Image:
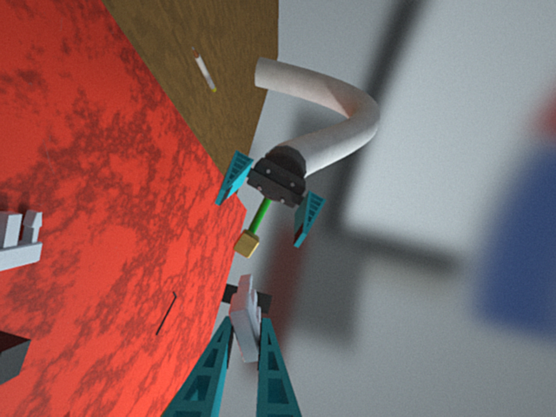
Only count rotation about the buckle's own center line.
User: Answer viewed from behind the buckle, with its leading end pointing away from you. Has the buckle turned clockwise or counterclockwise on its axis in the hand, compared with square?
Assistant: Counterclockwise

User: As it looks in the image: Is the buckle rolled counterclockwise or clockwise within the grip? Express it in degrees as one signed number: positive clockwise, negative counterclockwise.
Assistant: -15.9

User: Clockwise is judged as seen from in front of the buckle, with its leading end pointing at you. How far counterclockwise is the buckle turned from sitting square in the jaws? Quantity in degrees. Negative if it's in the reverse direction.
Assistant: -15.9
